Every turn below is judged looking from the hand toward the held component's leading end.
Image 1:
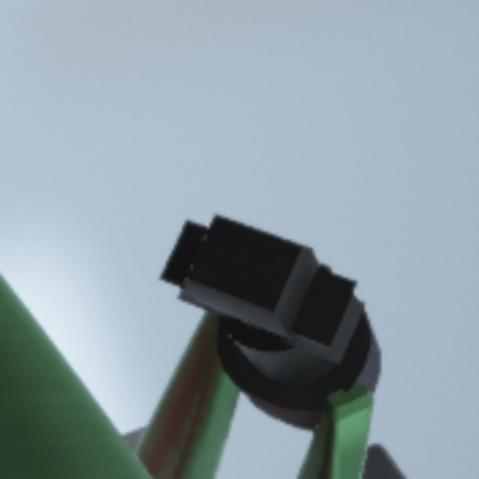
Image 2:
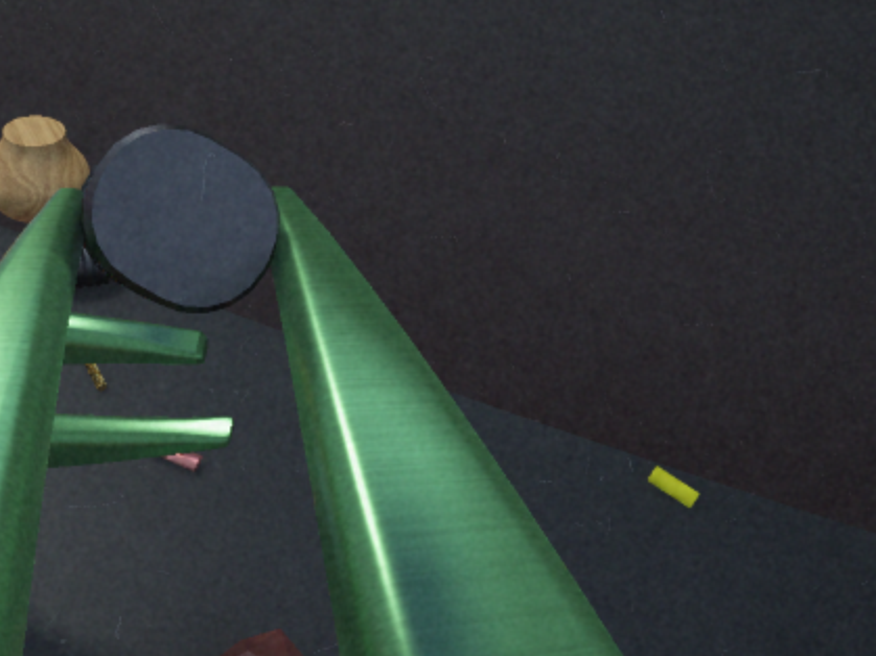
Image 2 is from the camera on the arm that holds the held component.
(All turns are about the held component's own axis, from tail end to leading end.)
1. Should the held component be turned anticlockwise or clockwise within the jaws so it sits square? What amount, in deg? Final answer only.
Anticlockwise, 30 deg

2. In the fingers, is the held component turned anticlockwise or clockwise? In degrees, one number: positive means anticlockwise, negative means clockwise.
-30
